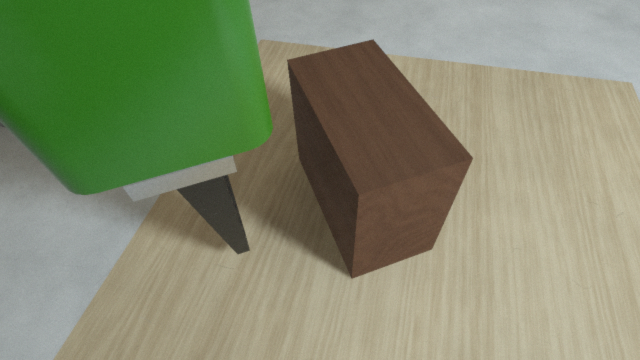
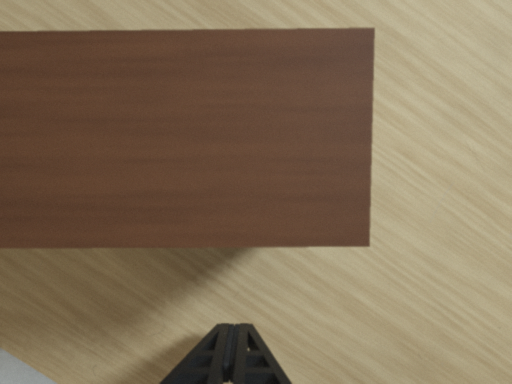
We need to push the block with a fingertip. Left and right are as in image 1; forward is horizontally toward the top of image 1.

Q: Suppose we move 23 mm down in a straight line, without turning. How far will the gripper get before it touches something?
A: About 13 mm
